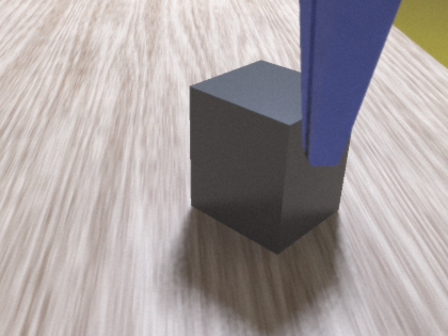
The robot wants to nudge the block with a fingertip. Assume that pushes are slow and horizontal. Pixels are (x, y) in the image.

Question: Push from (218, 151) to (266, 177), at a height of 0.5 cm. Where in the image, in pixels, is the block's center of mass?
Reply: (268, 151)

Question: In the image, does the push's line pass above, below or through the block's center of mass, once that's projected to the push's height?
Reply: Above it

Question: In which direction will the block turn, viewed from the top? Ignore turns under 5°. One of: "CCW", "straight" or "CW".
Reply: CW
